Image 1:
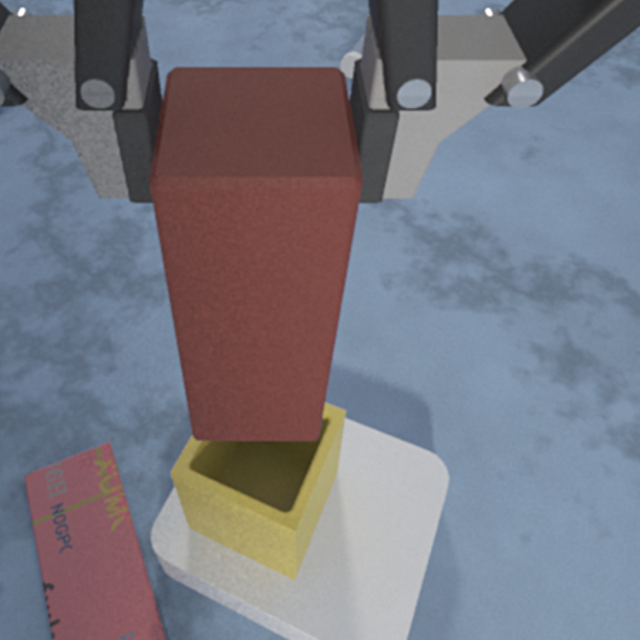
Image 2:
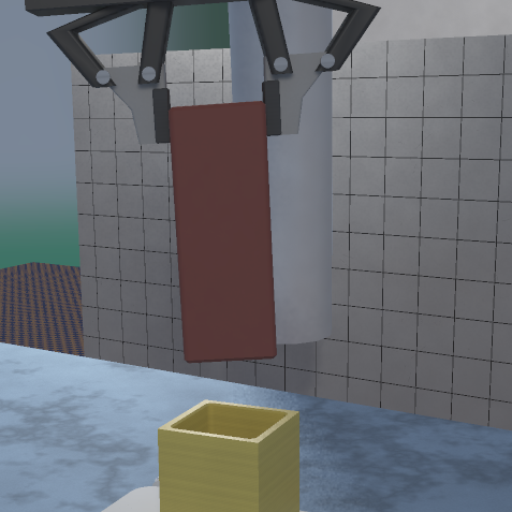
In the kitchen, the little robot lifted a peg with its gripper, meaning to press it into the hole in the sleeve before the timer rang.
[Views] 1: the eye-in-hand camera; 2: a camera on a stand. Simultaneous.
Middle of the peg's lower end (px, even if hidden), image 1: (255,386)
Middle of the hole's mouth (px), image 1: (260,440)
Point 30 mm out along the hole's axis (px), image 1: (256,386)
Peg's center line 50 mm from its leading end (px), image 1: (255,260)
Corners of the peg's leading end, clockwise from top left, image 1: (203,339), (308,339), (314,438), (197,438)
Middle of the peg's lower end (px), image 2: (230,351)
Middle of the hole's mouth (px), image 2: (229,419)
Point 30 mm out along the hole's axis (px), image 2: (228,338)
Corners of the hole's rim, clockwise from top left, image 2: (170,427), (209,403), (287,412), (253,438)
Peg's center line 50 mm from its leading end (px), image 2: (222,208)
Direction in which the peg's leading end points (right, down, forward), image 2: [0.07, 0.98, 0.21]
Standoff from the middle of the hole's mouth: 26 mm
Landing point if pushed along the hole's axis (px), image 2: (231,422)
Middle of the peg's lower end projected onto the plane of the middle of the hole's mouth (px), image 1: (259,432)
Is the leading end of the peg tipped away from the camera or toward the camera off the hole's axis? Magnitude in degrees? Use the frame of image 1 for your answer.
Away, 1 deg
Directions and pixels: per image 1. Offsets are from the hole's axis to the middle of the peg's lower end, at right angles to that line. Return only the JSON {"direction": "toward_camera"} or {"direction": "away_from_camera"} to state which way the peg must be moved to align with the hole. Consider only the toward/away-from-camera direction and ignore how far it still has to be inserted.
{"direction": "toward_camera"}
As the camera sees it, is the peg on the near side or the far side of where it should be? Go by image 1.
the far side
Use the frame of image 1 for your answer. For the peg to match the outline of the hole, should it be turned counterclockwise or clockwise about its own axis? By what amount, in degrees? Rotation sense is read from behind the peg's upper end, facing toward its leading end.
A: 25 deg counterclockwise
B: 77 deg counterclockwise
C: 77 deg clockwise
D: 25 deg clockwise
D
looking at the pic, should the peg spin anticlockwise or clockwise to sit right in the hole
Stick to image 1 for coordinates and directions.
clockwise
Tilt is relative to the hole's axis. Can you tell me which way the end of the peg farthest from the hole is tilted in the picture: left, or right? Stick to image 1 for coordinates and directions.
Right
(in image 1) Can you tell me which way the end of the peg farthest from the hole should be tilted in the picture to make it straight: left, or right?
Left
